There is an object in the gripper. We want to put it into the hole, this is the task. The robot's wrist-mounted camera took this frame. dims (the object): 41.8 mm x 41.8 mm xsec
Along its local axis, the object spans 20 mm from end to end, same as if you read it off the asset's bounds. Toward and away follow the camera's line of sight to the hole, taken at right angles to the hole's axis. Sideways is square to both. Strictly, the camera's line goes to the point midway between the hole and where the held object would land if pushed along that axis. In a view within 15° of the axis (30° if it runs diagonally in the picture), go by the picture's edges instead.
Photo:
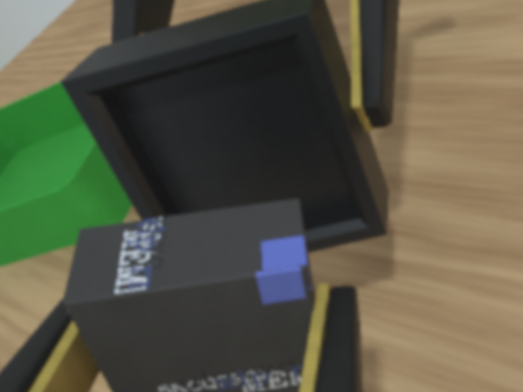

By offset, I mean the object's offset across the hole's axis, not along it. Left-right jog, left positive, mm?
5.9 mm

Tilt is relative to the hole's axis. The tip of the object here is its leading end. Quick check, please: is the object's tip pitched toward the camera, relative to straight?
Yes

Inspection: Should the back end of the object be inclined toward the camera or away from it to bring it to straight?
The back end should be inclined 2.4° toward the camera.

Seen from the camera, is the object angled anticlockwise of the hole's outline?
No

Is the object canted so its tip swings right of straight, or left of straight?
Left

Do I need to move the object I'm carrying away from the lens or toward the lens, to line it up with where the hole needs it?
I need to move it toward the lens.

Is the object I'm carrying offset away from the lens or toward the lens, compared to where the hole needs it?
It's offset away from the lens.

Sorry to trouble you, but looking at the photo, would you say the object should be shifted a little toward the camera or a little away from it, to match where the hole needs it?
toward
